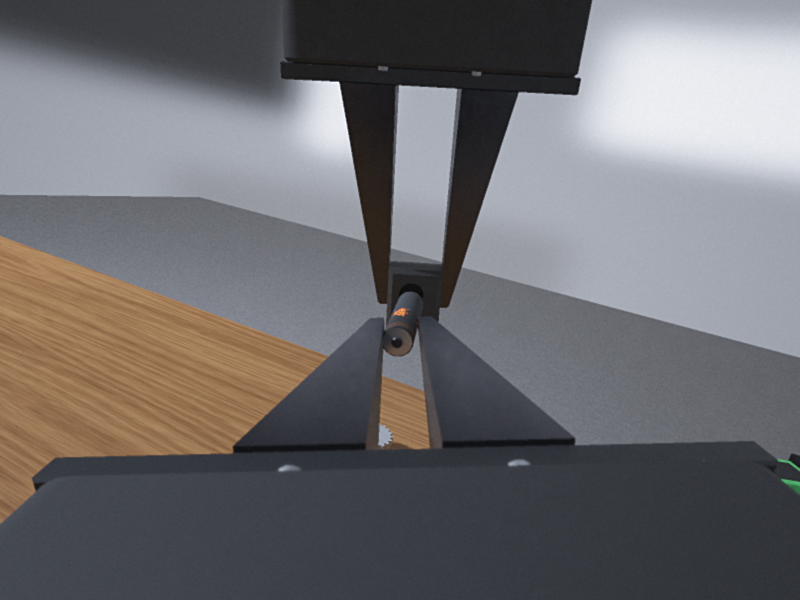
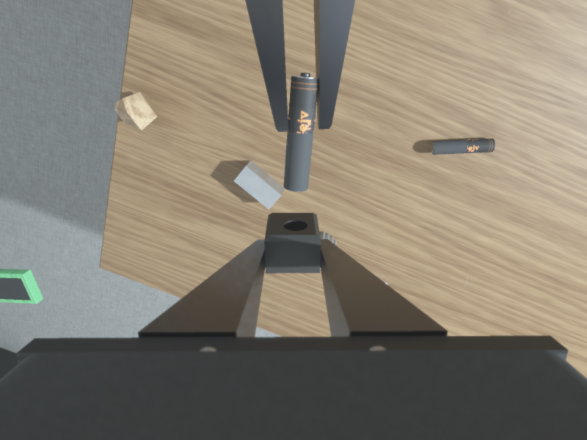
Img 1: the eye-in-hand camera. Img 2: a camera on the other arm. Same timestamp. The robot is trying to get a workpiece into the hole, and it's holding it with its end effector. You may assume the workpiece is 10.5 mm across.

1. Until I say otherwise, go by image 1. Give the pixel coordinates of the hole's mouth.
[411, 295]
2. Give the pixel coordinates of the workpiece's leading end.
[410, 303]
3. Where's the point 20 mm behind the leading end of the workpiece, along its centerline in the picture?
[405, 318]
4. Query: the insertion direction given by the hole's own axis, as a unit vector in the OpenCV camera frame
[0.04, -0.28, 0.96]
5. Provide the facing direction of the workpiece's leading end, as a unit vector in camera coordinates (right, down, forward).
[0.12, -0.27, 0.96]
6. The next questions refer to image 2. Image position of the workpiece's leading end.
[295, 188]
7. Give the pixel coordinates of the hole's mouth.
[295, 225]
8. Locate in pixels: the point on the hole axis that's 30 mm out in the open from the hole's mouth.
[295, 160]
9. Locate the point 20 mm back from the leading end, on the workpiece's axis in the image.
[299, 141]
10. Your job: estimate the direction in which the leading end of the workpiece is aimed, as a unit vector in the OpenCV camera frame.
[-0.08, 0.90, 0.42]
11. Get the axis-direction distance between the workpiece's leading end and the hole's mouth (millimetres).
18.4
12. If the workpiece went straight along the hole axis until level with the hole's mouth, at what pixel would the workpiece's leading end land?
[295, 226]
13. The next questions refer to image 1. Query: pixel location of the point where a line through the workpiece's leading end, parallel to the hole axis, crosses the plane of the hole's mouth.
[411, 292]
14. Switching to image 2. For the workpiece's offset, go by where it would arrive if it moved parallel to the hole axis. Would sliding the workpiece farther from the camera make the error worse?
No
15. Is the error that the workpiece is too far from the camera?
No
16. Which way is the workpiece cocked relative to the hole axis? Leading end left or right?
left
